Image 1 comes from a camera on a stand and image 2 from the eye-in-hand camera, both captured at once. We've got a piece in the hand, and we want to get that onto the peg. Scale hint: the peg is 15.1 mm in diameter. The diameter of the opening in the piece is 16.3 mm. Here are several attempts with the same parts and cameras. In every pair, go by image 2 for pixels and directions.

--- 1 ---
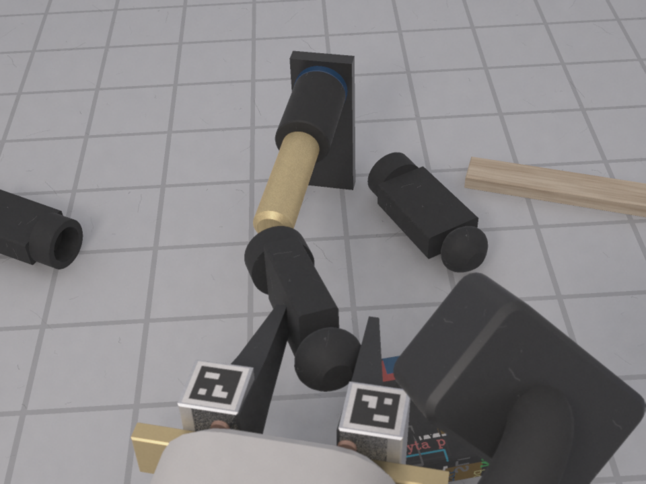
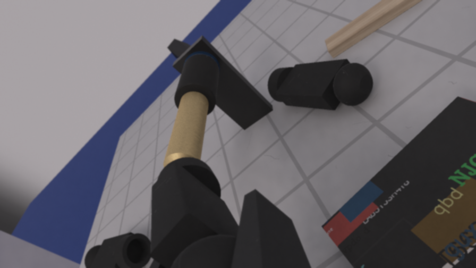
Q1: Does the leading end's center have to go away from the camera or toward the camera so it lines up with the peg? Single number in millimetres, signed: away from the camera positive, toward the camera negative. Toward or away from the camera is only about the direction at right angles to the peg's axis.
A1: 1.8

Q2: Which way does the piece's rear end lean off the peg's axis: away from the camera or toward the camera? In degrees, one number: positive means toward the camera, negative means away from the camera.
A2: 30

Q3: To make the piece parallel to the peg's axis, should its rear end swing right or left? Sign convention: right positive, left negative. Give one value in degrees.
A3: -9
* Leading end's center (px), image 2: (186,185)
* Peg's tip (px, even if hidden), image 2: (180,169)
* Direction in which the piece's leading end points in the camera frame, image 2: [-0.26, -0.19, 0.95]

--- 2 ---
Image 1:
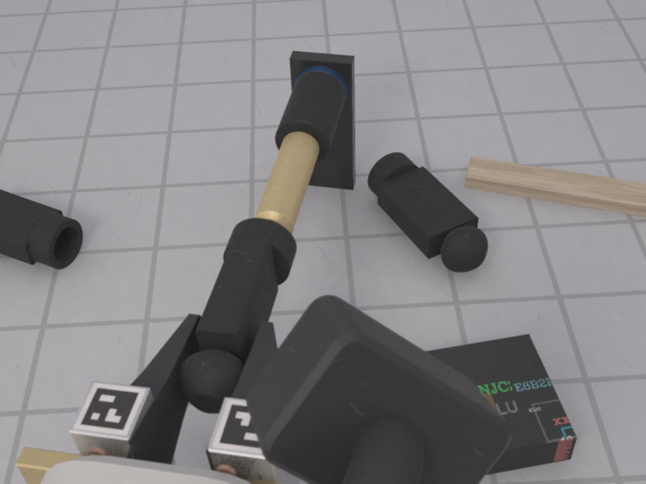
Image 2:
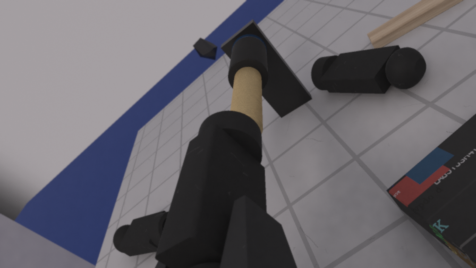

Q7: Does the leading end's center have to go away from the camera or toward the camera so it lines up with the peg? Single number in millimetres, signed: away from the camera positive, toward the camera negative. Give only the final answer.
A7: 10.1

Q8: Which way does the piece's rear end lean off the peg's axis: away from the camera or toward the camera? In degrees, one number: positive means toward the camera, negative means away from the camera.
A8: 0

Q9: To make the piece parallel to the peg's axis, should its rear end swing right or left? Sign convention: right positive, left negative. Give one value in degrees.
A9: 0
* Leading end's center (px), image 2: (230,136)
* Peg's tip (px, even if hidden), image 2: (245,131)
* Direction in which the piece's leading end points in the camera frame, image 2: [0.05, -0.59, 0.81]
